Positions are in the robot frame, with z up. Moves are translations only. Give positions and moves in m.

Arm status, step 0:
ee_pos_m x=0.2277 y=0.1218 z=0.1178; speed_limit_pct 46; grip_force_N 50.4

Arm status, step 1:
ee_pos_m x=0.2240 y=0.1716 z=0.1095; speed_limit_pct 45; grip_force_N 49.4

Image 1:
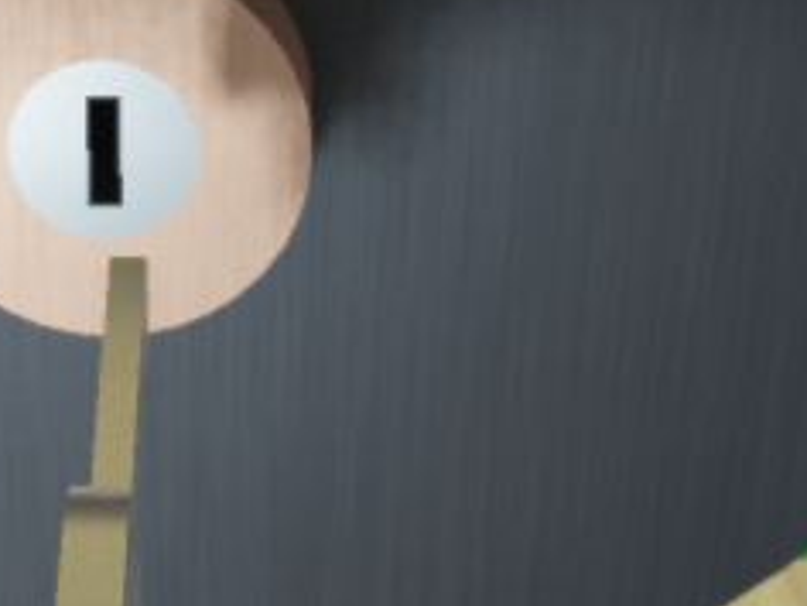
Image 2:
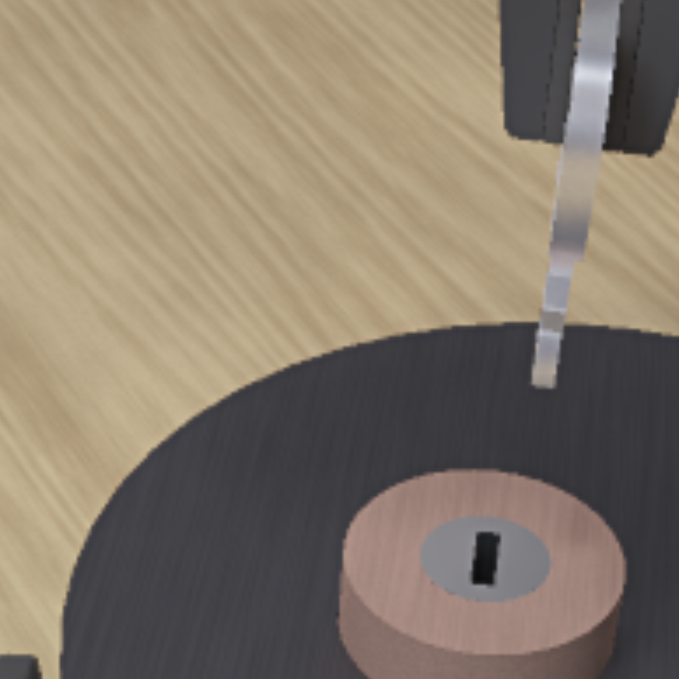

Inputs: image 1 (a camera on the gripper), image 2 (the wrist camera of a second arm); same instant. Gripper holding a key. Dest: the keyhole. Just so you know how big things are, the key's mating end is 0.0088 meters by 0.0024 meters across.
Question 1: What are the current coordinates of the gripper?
x=0.2240 y=0.1716 z=0.1095
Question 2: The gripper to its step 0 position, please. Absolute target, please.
x=0.2277 y=0.1218 z=0.1178
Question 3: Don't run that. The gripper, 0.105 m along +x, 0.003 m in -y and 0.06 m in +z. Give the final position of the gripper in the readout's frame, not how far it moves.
x=0.3290 y=0.1686 z=0.1695
